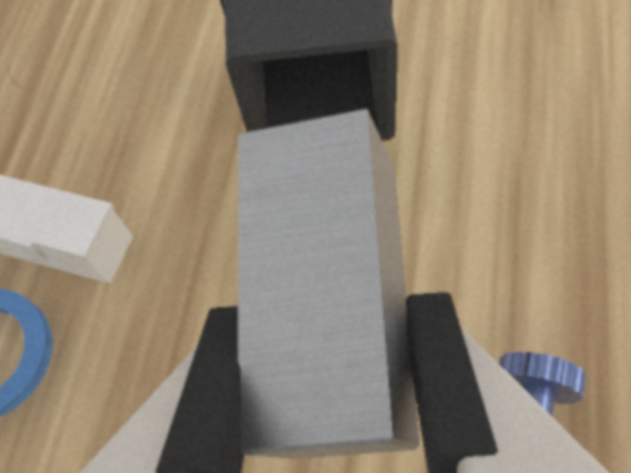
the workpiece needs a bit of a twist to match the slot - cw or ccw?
cw
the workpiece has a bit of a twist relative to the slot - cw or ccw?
ccw
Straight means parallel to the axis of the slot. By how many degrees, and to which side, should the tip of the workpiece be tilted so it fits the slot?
3° to the left
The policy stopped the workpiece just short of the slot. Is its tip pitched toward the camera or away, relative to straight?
Its tip is pitched toward the camera.
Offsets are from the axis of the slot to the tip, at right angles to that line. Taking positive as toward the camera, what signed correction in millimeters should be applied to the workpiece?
-2.3 mm
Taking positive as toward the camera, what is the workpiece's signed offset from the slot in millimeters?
+2.3 mm
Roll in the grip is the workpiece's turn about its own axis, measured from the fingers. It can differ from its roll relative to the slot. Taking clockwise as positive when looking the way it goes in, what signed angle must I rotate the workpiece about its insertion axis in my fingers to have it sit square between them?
13°
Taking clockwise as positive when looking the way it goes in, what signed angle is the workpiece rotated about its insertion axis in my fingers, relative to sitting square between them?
-13°
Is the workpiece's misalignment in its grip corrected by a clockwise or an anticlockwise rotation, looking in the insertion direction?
Clockwise
